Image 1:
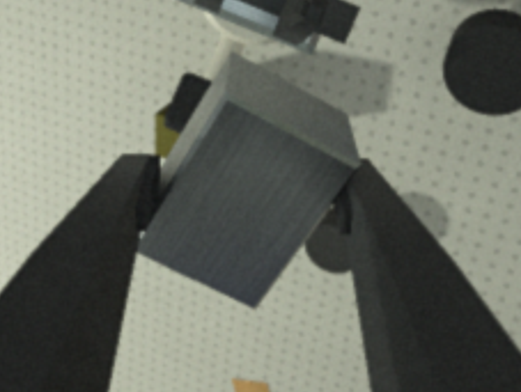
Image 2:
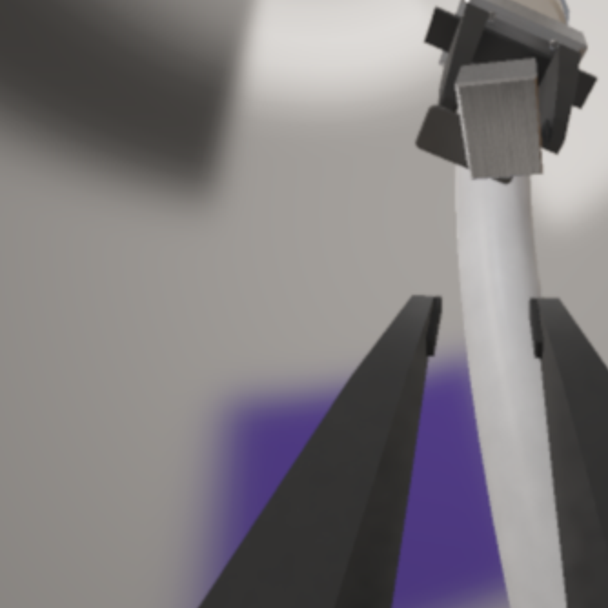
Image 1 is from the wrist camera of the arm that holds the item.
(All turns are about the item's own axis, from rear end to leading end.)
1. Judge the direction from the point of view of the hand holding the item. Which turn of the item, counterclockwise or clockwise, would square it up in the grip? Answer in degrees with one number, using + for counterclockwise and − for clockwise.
+29
